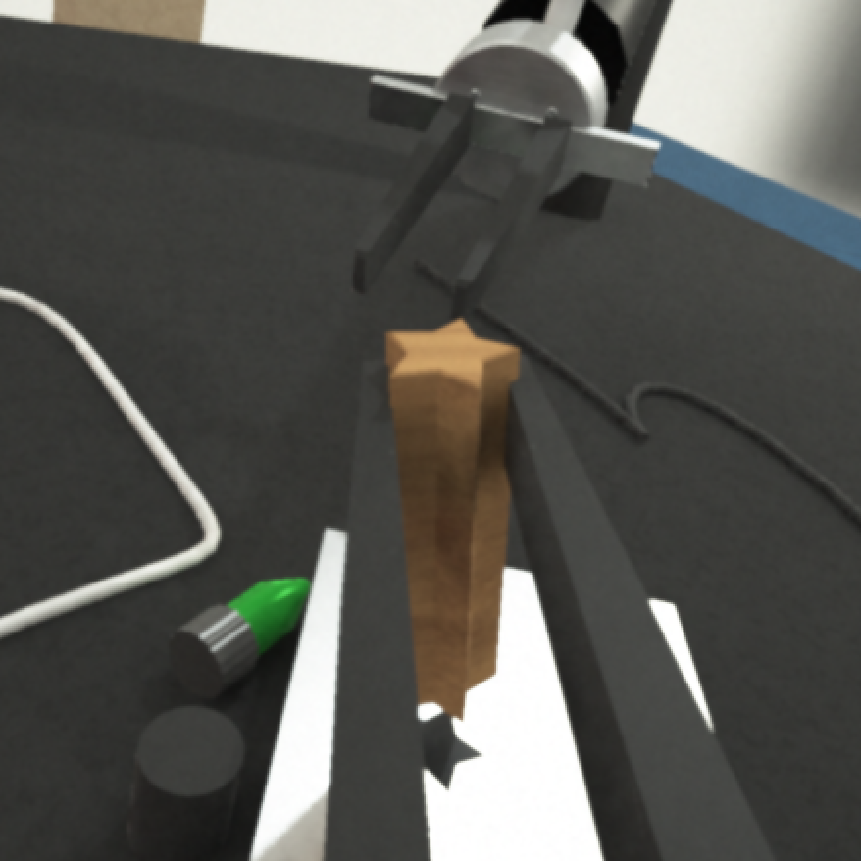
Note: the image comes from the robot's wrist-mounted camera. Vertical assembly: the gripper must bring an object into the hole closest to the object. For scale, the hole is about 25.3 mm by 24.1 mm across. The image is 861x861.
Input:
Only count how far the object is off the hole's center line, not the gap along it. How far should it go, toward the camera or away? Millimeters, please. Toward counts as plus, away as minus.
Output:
-5.4 mm

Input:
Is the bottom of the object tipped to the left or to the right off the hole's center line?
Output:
Right

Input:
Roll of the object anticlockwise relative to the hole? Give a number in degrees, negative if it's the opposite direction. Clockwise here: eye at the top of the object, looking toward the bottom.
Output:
+7.2

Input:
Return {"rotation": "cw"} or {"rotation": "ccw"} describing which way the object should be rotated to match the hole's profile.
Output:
{"rotation": "cw"}

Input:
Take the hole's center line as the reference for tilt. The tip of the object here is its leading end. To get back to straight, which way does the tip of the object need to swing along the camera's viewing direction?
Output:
Toward the camera

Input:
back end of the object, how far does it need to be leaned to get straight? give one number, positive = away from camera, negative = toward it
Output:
+7.7°
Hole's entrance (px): (433, 744)
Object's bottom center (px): (440, 680)
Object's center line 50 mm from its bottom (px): (443, 503)
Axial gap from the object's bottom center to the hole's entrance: 25.1 mm
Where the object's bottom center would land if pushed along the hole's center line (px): (414, 756)
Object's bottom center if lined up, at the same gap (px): (459, 668)
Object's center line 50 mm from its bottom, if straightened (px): (501, 497)
